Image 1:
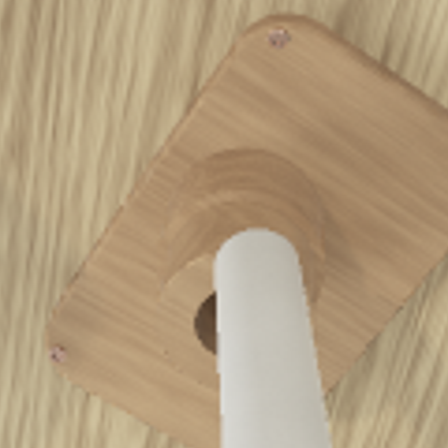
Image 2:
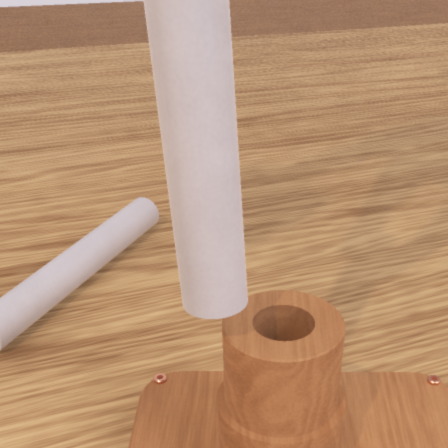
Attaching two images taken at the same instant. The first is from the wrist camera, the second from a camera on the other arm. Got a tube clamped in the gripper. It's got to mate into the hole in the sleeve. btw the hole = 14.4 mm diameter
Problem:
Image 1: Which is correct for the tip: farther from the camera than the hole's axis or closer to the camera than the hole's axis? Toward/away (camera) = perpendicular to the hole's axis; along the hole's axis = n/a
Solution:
closer
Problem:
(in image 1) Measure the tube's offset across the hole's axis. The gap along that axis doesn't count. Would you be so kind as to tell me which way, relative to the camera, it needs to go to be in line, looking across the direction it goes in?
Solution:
Away from the camera
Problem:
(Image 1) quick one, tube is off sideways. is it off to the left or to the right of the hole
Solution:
to the right
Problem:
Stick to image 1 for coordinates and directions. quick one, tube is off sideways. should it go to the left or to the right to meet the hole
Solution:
to the left
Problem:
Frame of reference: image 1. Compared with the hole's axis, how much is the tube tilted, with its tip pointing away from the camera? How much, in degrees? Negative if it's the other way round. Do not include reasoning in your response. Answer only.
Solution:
1
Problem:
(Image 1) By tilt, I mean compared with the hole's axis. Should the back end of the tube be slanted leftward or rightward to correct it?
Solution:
It should be slanted leftward.
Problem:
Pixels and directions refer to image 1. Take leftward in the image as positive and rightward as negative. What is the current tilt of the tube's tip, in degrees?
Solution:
4°
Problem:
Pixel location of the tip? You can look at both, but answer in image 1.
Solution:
(257, 267)
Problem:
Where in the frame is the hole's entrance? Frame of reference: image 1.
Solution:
(235, 324)
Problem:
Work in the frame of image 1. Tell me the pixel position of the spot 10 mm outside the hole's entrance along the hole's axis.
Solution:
(232, 352)
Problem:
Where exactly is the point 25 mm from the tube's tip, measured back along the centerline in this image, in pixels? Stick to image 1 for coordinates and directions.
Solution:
(265, 339)
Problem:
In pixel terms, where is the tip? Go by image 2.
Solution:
(215, 302)
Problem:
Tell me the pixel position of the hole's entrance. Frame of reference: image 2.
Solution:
(283, 322)
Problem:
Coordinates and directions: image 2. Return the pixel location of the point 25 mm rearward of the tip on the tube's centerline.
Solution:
(204, 188)
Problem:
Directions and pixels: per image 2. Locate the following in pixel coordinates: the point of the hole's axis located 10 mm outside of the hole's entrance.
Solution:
(285, 285)
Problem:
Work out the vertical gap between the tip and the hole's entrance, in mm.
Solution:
8.8
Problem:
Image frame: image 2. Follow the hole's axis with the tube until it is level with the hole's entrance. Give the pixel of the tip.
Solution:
(217, 335)
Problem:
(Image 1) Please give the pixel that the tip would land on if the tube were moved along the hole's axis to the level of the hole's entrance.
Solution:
(258, 245)
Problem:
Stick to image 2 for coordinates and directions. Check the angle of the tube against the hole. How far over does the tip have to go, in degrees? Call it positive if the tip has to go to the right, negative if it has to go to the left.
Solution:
-3°
